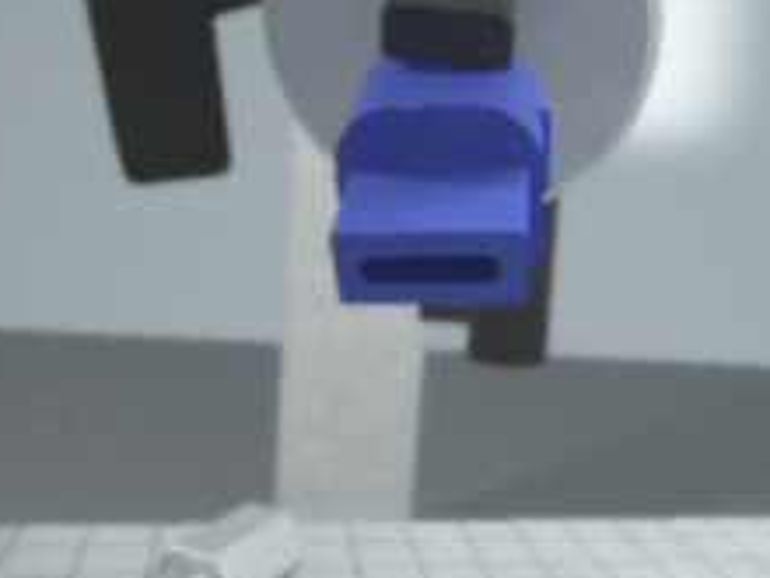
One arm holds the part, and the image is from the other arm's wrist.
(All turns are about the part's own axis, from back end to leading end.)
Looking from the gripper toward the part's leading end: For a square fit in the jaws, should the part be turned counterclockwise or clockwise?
Counterclockwise
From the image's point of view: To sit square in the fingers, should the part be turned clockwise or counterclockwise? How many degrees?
Clockwise, 6 degrees
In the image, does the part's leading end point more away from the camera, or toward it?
Toward
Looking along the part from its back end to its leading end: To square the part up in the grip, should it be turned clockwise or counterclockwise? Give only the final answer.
Counterclockwise
